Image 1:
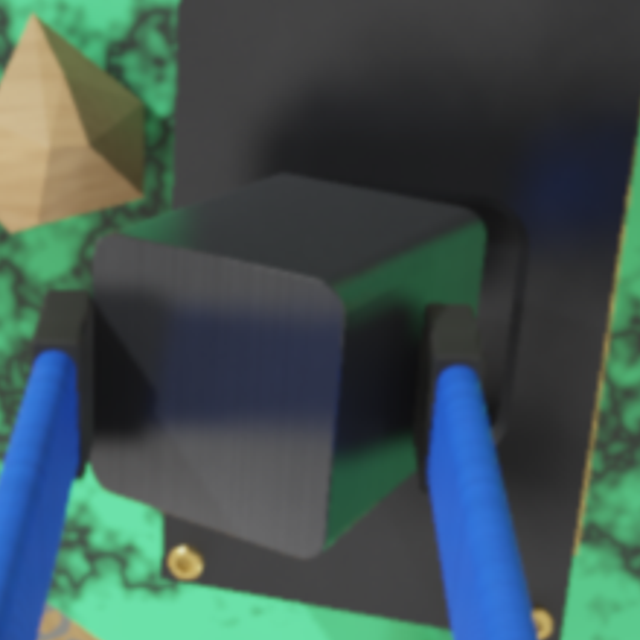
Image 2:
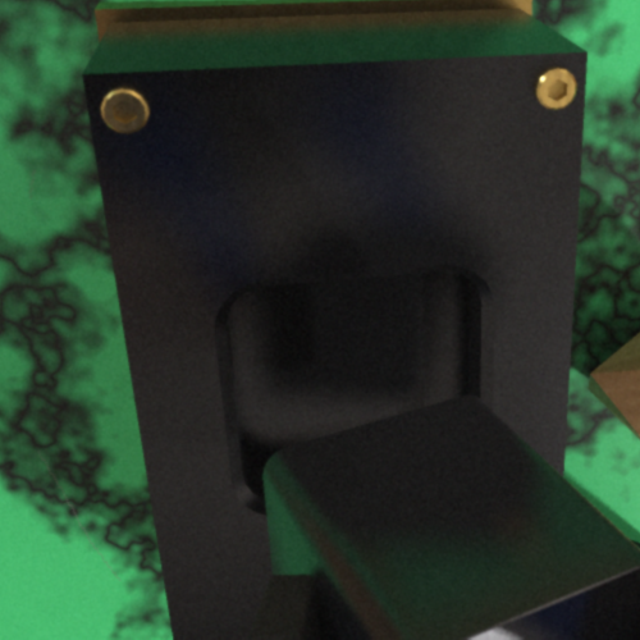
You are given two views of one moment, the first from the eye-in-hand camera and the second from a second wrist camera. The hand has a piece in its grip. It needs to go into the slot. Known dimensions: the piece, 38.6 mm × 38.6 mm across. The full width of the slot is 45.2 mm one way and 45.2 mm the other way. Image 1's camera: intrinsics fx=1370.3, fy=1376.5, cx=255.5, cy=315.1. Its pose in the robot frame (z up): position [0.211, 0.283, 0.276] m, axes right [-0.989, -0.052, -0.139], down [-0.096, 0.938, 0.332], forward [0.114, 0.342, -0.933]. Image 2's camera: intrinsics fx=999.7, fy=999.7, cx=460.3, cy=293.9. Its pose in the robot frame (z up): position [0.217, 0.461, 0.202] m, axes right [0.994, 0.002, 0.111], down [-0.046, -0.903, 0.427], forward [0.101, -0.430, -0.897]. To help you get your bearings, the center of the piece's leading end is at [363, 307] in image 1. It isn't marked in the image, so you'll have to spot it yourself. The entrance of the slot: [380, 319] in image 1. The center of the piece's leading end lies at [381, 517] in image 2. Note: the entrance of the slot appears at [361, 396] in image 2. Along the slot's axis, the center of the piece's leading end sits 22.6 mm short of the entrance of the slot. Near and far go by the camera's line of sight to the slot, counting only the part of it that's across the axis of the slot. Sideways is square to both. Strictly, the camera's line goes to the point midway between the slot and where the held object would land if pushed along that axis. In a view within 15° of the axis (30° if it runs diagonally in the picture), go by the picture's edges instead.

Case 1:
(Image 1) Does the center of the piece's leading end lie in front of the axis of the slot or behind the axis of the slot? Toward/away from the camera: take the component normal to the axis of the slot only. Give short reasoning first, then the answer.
Image 1: leading end at [363, 307], slot at [380, 319]
Image 2: leading end at [381, 517], slot at [361, 396]
Let g be the gap along the axis, d the offset away from image 1's camera, and s the offset to the right in image 1
s ≈ -3.5 mm
In image 1 it looks -0.7 mm out along the axis: 0.36 g + 0.93 d + 0.02 s = -0.7
In image 2 it looks 20.2 mm out along the axis: 0.52 g - 0.74 d - 0.42 s = 20.2
Solving: g = 22.6 mm, d = -9.4 mm
So: In front

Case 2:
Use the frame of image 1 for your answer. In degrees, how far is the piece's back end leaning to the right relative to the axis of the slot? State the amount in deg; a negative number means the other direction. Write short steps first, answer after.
Leading end at [363, 307]
30 mm back along its center line: [269, 359]
If it were straight, that would be at [327, 374]
The difference has a component of 59.5 px to the left
At about 7.06 px/mm, that's 59.5 / 7.06 = 8.4 mm
Its back end leans asin(8.4 / 30) = 16° that way, so its leading end points to the right
So: -16

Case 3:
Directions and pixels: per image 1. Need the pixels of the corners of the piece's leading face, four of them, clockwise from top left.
[267, 169], [489, 212], [461, 448], [253, 389]

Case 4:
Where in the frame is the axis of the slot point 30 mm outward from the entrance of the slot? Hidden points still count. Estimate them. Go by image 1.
[351, 381]

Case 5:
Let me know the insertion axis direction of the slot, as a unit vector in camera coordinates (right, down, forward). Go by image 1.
[0.24, -0.32, 0.92]

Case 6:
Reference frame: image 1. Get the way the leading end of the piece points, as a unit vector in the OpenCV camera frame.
[0.51, -0.25, 0.82]

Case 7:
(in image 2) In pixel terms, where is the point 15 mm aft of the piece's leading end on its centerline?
[422, 572]

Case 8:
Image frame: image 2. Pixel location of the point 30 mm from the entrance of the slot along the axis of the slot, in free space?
[385, 495]

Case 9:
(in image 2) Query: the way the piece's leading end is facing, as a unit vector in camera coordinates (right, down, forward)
[-0.49, -0.39, 0.78]

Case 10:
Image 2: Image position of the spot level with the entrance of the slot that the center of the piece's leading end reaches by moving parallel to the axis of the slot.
[364, 442]

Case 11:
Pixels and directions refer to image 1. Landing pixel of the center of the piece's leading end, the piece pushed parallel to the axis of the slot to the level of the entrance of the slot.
[384, 266]

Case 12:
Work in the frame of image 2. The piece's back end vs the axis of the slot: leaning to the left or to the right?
Right
